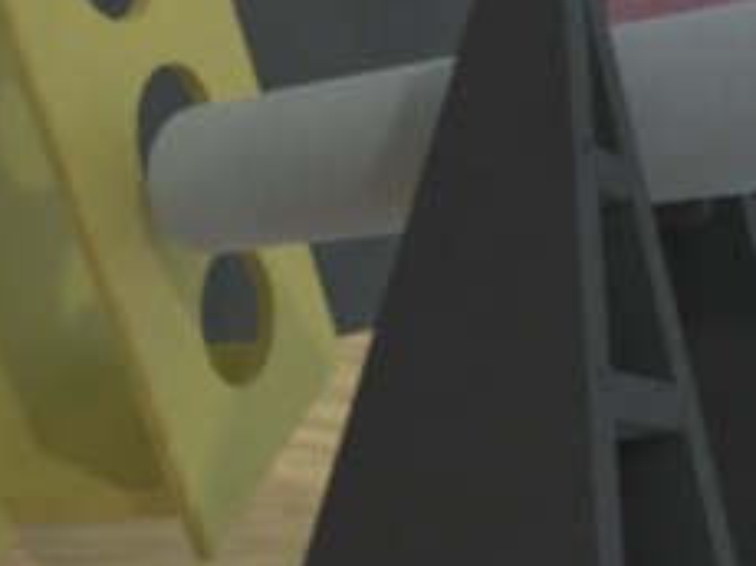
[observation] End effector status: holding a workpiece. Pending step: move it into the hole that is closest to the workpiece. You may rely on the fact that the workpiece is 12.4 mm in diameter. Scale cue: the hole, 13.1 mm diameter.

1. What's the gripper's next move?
Tilt the workpiece's back end 2.5 degrees toward the bottom of the picture and 17.4 degrees away from the viewer, pivoting on its tip. Move the workpiece 3.9 mm toward the top of the picture and 3.1 mm away from the viewer. Then push it straight in.
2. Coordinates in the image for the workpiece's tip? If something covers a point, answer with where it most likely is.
(199, 180)
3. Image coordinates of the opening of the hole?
(179, 137)
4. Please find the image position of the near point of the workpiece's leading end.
(150, 187)
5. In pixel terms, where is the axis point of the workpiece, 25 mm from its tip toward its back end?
(425, 146)
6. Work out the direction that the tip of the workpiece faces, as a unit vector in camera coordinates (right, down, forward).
[-0.83, 0.14, 0.55]
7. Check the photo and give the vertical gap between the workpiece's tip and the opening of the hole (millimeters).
3.4
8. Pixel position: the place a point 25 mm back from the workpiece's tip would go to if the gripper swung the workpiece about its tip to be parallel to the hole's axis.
(477, 154)
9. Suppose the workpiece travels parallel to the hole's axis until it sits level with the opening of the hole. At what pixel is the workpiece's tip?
(164, 184)
